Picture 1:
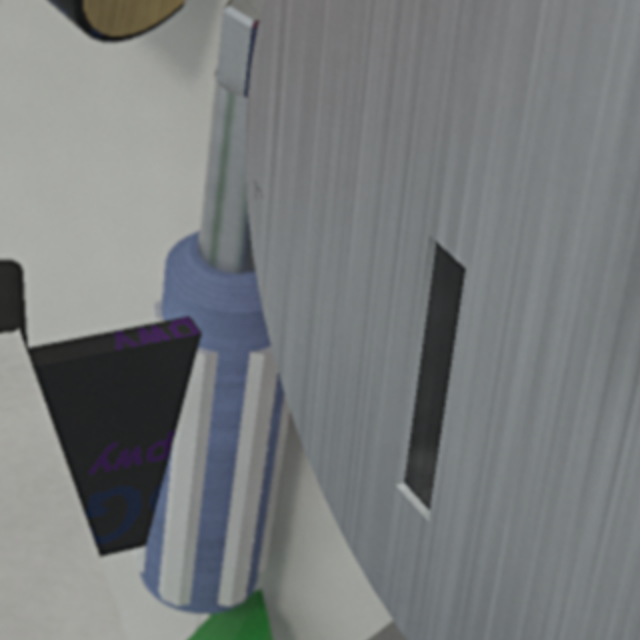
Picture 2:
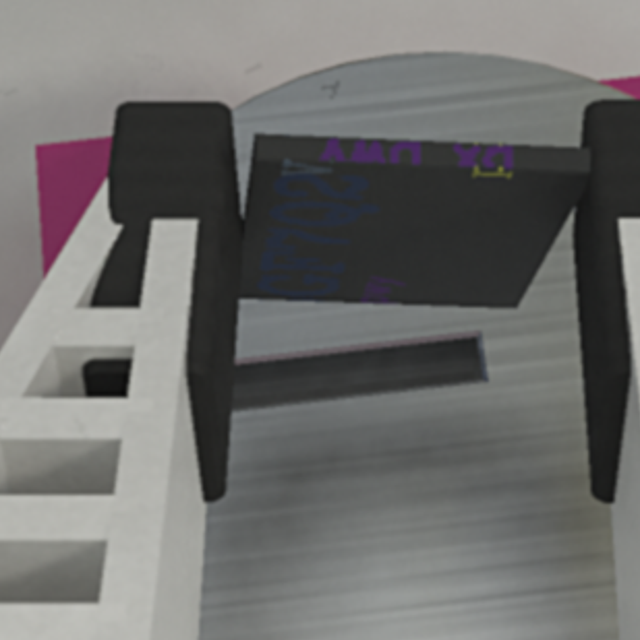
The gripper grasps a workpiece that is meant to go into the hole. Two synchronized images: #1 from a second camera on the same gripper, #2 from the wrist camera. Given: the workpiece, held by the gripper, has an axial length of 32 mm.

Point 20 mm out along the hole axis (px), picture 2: [338, 311]
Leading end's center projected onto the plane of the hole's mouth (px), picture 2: [380, 369]
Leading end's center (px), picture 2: [376, 293]
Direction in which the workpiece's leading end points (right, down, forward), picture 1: [0.94, -0.20, 0.29]
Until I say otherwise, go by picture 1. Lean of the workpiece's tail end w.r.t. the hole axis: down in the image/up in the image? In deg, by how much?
Up, 5°
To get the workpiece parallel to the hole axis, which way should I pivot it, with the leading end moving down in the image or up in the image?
Up
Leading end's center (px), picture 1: [168, 436]
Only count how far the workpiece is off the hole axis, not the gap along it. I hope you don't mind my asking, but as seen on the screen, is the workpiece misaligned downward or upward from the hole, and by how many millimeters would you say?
Upward, 2.3 mm
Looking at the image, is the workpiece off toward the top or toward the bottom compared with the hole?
It's off toward the top of the image.
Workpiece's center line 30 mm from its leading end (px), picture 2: [421, 163]
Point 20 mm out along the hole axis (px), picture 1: [216, 451]
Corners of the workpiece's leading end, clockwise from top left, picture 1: [191, 315], [204, 332], [147, 546], [137, 528]
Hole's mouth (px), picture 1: [428, 384]
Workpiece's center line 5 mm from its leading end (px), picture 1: [113, 448]
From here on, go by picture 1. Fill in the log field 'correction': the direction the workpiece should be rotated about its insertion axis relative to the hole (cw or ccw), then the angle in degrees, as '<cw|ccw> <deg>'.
ccw 7
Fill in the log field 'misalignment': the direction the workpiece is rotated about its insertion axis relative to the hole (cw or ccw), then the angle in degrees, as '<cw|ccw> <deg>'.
cw 7
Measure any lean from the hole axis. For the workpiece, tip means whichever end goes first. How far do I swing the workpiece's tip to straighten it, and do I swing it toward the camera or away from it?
5°, toward the camera
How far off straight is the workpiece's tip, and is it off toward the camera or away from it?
5°, away from the camera
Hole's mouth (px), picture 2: [344, 372]
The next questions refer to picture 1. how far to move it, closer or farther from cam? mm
farther, 2.5 mm
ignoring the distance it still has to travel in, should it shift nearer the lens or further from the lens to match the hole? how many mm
further from the lens, 2.5 mm
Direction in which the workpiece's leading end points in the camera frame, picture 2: [-0.10, 0.35, 0.93]
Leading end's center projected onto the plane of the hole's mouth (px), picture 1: [433, 352]
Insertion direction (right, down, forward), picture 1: [0.93, -0.29, 0.21]
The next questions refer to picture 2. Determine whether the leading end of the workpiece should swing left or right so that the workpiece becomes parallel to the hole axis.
Right
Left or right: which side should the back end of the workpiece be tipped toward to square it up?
Left
